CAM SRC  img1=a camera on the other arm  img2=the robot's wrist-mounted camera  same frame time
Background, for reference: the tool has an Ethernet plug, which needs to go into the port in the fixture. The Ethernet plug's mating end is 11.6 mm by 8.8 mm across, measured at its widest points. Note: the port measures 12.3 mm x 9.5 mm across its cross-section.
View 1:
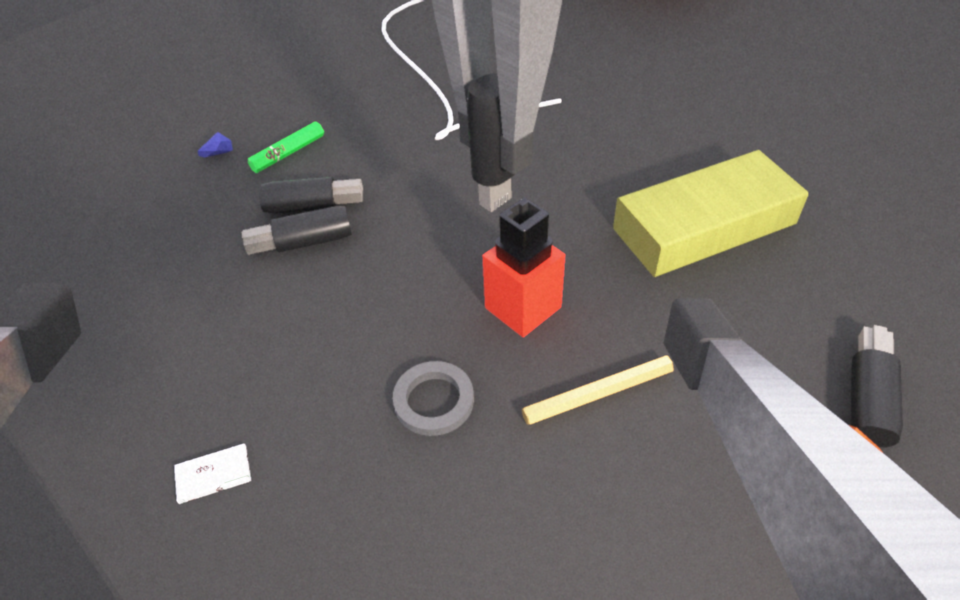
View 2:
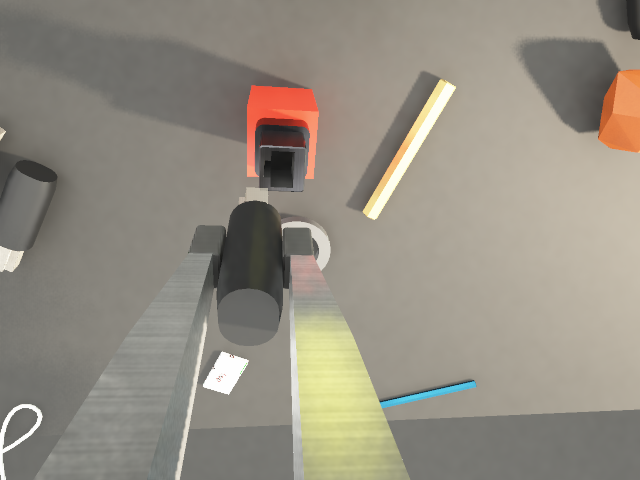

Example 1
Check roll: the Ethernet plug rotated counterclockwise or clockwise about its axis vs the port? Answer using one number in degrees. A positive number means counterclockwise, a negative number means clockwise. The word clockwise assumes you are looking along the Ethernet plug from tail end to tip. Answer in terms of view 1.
1
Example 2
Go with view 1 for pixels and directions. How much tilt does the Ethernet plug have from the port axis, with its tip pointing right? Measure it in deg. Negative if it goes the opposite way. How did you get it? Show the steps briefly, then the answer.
Tip at (495, 201)
50 mm back along its center line: (490, 95)
If it were straight, that would be at (492, 93)
The difference has a component of 1.4 px left
At about 2.85 px/mm, that's 1.4 / 2.85 = 0.5 mm
Its tail end leans asin(0.5 / 50) = 1° that way, so its tip points right
Answer: 1
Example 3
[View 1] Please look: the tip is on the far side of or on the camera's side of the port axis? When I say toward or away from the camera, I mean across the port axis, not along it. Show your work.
View 1: tip at (495, 201), port at (524, 213)
View 2: tip at (257, 204), port at (282, 169)
Let g be the gap along the axis, d the offset away from view 1's camera, and s the offset to the right in view 1
s ≈ -11.6 mm
In view 1 it looks 4.6 mm out along the axis: 0.74 g + 0.67 d + 0.02 s = 4.6
In view 2 it looks 10.6 mm out along the axis: 0.37 g - 0.69 d - 0.62 s = 10.6
Solving: g = 7.4 mm, d = -1.0 mm
Answer: Camera's side
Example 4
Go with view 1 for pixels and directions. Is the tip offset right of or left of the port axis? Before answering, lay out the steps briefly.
Tip at (495, 201), port at (524, 213)
Gap along the axis ≈ 7.4 mm
Pushed straight in, it lands at (495, 215)
Its miss has a component of 28.3 px left
Scale that way ≈ 2.43 px/mm
Offset = 28.3 / 2.43 = 11.6 mm
Answer: Left
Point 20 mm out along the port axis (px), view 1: (524, 175)
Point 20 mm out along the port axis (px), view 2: (283, 196)
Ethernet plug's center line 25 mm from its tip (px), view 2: (254, 246)
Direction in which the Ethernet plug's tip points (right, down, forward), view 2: [-0.08, -0.51, 0.86]
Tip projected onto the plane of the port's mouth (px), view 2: (258, 194)
